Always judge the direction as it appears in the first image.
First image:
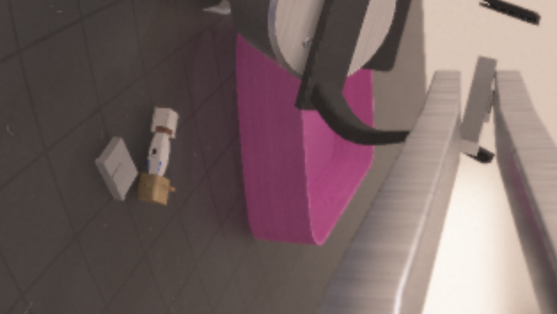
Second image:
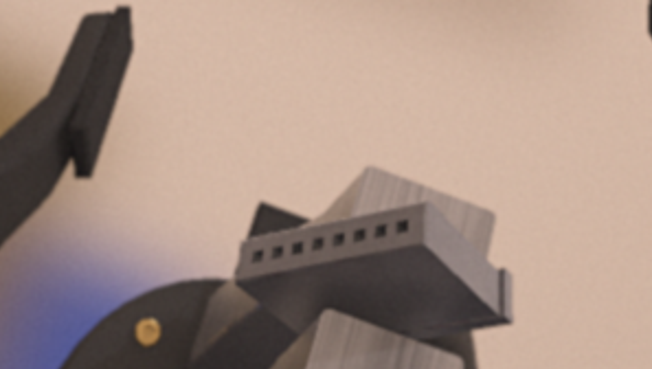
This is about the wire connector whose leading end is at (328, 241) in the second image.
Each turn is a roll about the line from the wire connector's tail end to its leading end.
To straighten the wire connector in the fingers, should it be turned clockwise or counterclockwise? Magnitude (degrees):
13 deg counterclockwise
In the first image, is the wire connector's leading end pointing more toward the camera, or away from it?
away
